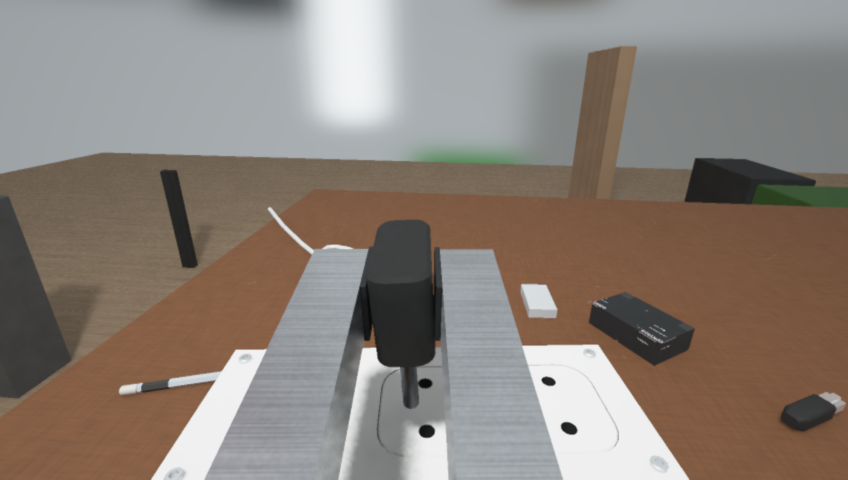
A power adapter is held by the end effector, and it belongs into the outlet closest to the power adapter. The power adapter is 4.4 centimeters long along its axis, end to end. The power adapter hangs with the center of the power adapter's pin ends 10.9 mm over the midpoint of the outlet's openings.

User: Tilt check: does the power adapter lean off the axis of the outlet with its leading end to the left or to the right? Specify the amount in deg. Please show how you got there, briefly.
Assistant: Leading end at (412,377)
30 mm back along its center line: (405,292)
If it were straight, that would be at (411,288)
The difference has a component of 5.9 px to the left
At about 3.76 px/mm, that's 5.9 / 3.76 = 1.6 mm
Its top leans asin(1.6 / 30) = 3° that way, so its leading end points to the right
Answer: Right, 3 degrees

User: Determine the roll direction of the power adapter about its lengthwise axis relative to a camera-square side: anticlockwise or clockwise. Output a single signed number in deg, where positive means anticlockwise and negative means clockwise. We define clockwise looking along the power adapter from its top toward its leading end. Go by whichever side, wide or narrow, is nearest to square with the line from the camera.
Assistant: -5

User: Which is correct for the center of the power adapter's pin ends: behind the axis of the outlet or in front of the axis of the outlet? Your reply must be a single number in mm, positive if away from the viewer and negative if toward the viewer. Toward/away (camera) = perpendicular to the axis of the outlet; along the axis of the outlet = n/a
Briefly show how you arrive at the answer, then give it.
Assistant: Leading end at (412,377), outlet at (426,405)
Gap along the axis ≈ 10.9 mm
Pushed straight in, it lands at (412,405)
Its miss has a component of 0.1 px toward the viewer
Scale that way ≈ 2.51 px/mm
Offset = 0.1 / 2.51 = 0.0 mm
Answer: 0.0

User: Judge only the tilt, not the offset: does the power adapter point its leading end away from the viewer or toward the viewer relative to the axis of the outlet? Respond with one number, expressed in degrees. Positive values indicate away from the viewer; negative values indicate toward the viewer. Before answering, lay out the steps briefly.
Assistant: If it were straight, the power adapter would be seen about 49° from end-on
It's seen about 45° from end-on
Its top leans 49 - 45 = 4° toward the viewer, so its leading end points away from the viewer
Answer: 4

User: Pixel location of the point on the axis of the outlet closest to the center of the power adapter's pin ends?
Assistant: (426,377)
